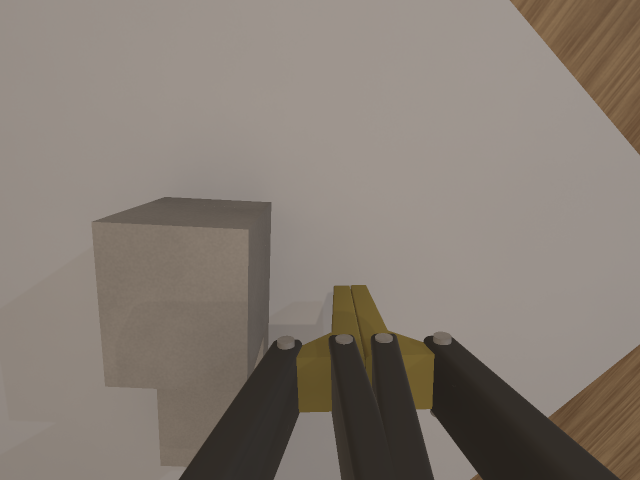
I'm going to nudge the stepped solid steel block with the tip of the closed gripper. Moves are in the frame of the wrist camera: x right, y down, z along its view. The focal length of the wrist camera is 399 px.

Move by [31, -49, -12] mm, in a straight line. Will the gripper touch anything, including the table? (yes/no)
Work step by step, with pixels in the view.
Path of the gripper's tip: [350, 304] to [441, 171]
Height above the table: 12 mm to 12 mm
Nothing is in the way.
Answer: no

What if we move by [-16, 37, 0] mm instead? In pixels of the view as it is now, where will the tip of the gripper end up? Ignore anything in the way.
[308, 401]

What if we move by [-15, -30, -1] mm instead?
[311, 225]
